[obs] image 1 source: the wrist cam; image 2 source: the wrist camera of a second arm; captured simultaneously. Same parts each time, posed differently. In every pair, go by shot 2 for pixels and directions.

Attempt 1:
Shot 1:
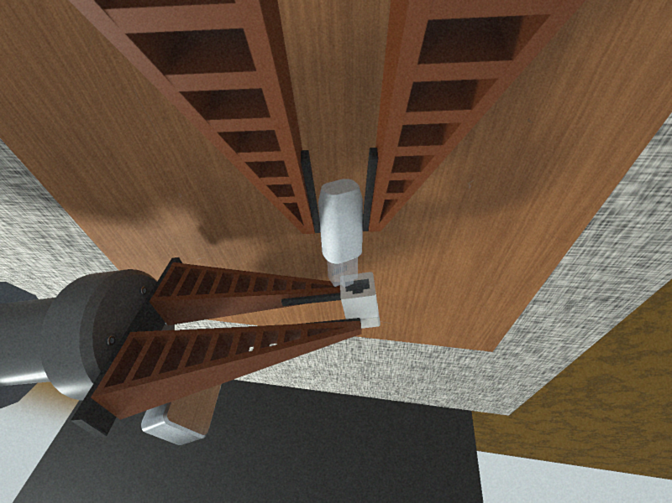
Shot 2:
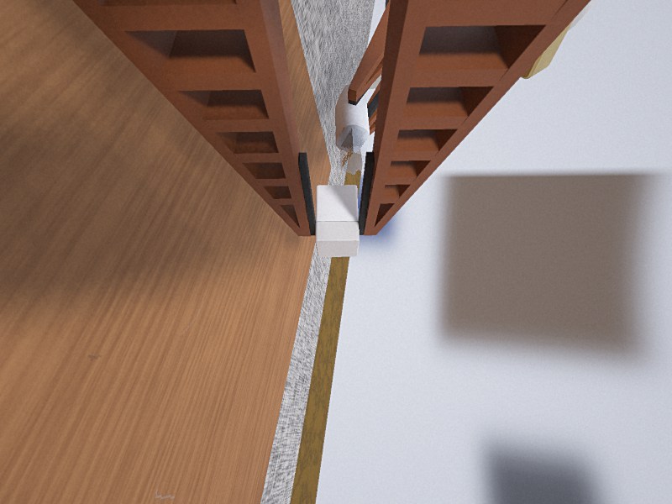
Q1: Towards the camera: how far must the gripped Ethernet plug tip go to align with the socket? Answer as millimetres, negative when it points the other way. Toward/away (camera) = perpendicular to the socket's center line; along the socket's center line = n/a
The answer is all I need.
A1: -5

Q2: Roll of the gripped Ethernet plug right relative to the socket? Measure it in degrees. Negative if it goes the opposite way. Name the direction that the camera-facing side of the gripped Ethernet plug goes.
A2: 26

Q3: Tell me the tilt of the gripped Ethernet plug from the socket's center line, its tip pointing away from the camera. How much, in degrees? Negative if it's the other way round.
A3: -8

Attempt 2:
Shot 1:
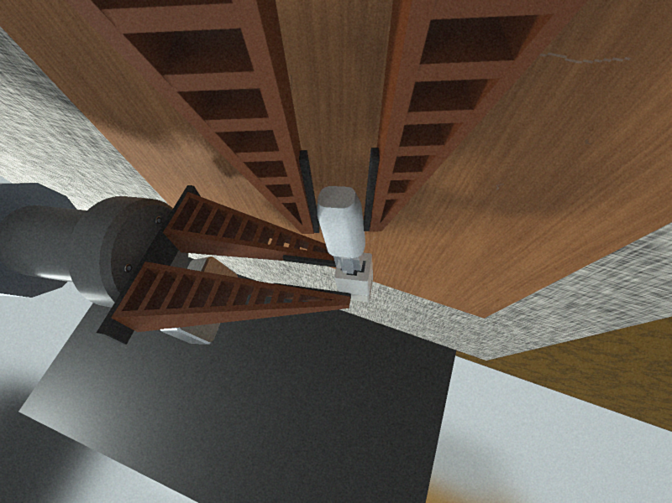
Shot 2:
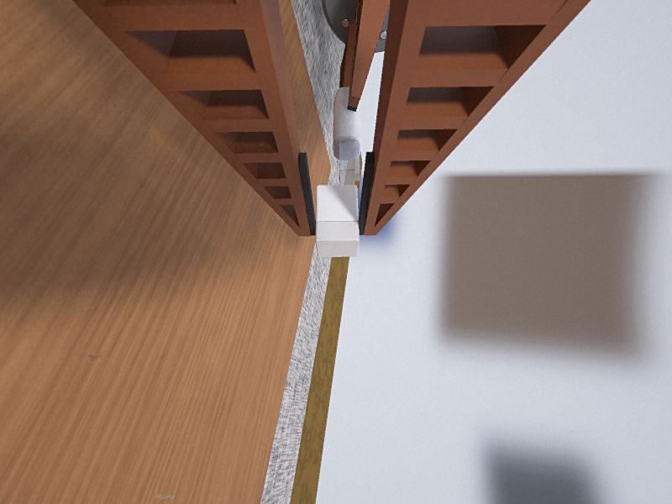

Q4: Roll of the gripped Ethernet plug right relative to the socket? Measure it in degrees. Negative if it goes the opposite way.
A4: -1

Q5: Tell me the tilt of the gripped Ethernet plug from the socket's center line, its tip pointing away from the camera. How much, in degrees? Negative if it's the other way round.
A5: 1
